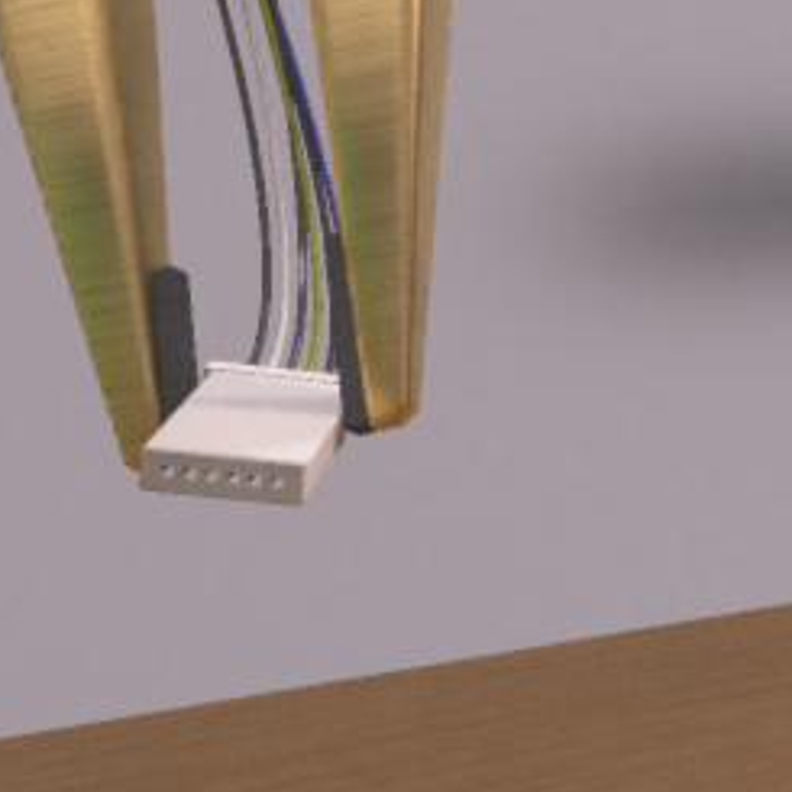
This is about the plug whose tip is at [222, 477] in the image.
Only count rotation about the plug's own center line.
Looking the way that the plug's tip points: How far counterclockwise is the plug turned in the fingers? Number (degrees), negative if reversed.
19
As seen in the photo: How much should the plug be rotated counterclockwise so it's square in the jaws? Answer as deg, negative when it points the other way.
19
